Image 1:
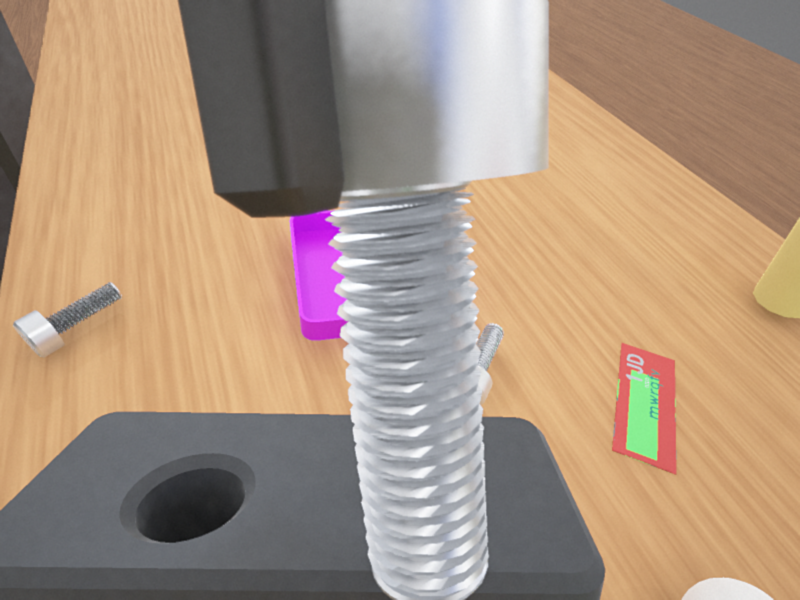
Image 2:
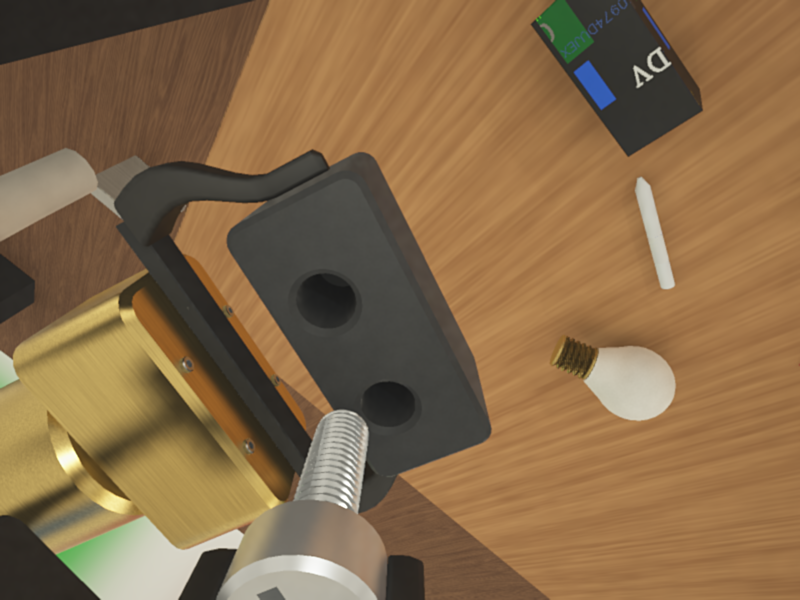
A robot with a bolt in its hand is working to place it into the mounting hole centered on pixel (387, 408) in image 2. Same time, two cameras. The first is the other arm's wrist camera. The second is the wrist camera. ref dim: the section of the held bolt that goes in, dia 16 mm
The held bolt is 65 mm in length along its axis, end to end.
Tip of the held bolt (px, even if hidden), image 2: (343, 431)
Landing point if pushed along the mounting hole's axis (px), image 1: (428, 575)
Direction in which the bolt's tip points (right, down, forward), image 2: [0.01, -0.28, 0.96]
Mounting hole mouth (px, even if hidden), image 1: (423, 495)
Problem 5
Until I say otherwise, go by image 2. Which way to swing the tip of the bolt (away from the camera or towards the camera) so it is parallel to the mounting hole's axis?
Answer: Towards
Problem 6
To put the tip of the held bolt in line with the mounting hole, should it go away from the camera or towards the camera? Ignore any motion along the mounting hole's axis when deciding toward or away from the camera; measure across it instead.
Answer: Towards
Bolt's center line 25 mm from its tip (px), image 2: (330, 484)
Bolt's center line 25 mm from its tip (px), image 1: (415, 390)
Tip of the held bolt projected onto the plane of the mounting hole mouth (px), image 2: (344, 425)
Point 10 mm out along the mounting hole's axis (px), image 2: (386, 429)
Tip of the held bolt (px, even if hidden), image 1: (429, 560)
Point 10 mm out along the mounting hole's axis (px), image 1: (425, 444)
